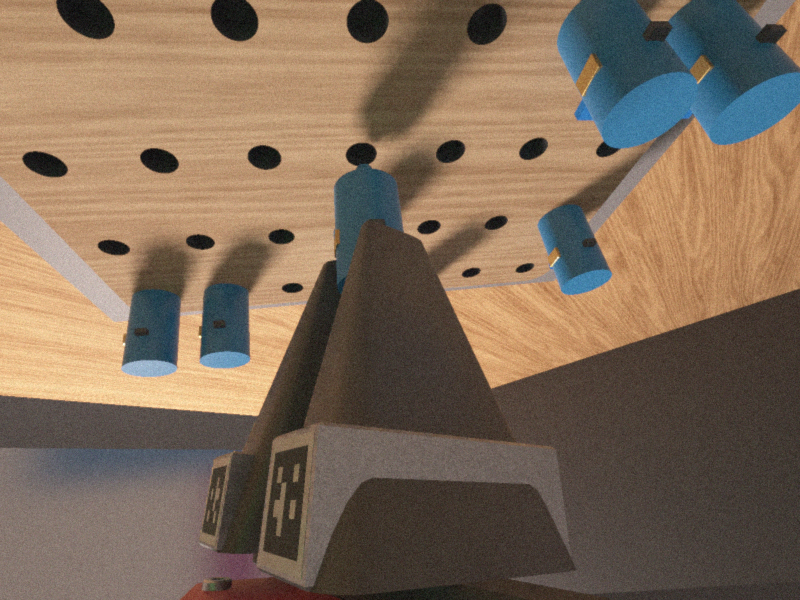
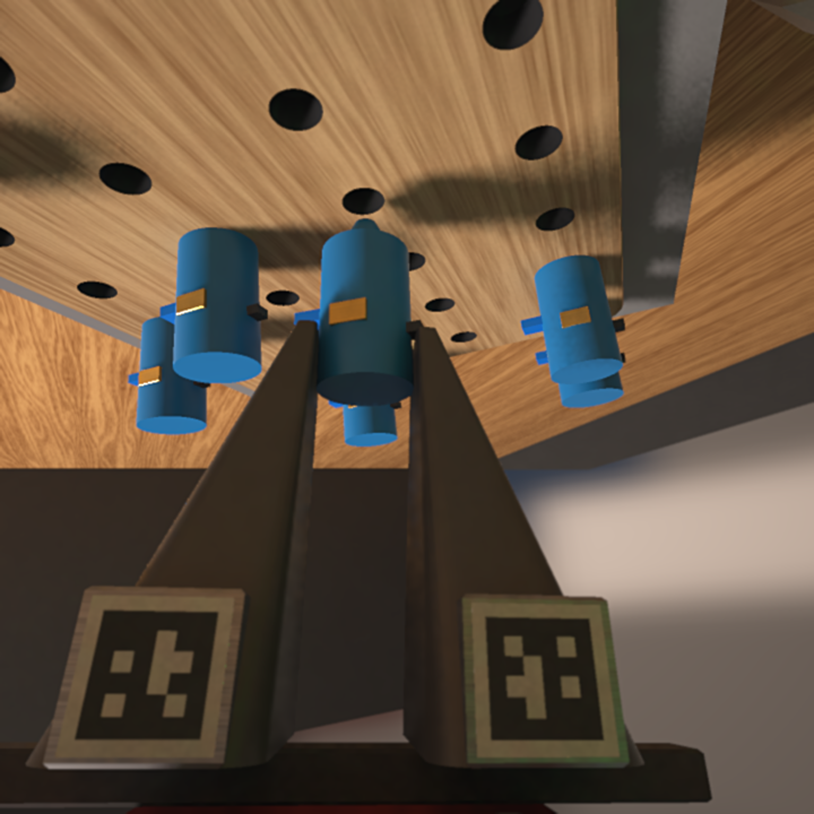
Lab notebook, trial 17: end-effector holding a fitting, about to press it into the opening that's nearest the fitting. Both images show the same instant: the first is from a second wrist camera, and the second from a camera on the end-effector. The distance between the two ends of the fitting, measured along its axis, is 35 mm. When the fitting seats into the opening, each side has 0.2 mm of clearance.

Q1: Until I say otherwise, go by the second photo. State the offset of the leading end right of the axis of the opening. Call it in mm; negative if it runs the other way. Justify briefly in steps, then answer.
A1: Leading end at (365, 225), opening at (363, 201)
Gap along the axis ≈ 5.4 mm
Pushed straight in, it lands at (363, 201)
Its miss has a component of 0.3 px right
Scale that way ≈ 5.04 px/mm
Offset = 0.3 / 5.04 = 0.1 mm
So: 0.1

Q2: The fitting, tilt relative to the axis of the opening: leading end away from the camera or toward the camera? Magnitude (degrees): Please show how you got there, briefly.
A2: If it were straight, the fitting would be seen about 55° from end-on
It's seen about 53° from end-on
Its tail end leans 55 - 53 = 2° toward the camera, so its leading end points away from the camera
So: away, 2 degrees

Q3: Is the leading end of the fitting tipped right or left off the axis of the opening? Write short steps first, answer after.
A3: Leading end at (365, 225)
30 mm back along its center line: (365, 366)
If it were straight, that would be at (377, 367)
The difference has a component of 12.1 px left
At about 5.58 px/mm, that's 12.1 / 5.58 = 2.2 mm
Its tail end leans asin(2.2 / 30) = 4° that way, so its leading end points right
So: right
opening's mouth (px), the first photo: (361, 154)
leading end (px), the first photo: (363, 169)
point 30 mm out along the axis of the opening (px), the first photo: (376, 245)
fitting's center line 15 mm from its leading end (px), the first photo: (368, 216)
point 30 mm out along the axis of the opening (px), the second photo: (375, 340)
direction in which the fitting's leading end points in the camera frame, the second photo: [-0.02, -0.95, 0.32]
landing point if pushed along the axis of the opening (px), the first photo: (361, 154)

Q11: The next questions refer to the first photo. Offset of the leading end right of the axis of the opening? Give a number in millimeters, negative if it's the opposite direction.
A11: 0.0

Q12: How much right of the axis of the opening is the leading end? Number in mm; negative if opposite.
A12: 0.0
